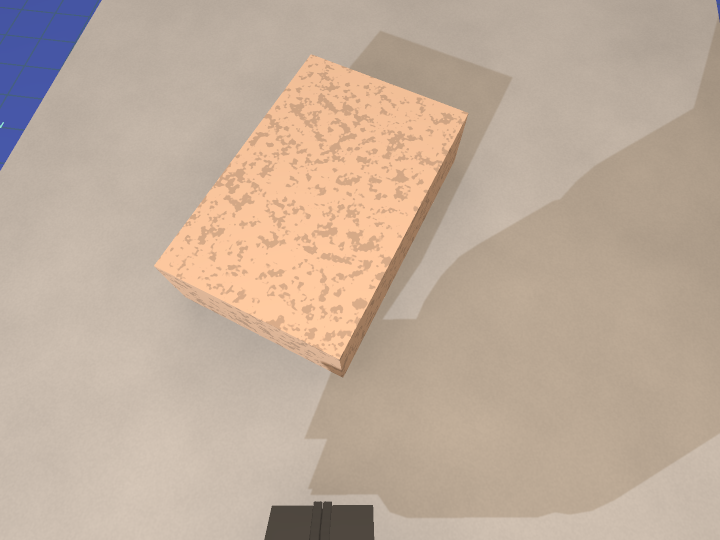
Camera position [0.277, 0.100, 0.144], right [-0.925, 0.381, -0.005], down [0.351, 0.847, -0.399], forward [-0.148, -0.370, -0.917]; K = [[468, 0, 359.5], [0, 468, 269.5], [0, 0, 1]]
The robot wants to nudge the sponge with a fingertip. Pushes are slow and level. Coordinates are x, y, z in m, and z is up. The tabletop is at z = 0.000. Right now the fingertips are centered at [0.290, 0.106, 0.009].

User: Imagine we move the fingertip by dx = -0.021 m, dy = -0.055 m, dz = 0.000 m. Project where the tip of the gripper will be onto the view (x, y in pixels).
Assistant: [323, 300]

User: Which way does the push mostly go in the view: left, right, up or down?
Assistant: up

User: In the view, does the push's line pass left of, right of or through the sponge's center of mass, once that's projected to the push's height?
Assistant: Through it

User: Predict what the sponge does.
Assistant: It slides along with almost no turn.

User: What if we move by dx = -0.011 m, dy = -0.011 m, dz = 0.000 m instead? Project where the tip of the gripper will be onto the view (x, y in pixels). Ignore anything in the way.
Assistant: [345, 454]

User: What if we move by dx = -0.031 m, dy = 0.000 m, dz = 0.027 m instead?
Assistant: [450, 463]

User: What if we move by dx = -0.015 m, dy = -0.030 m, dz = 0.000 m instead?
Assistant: [336, 384]
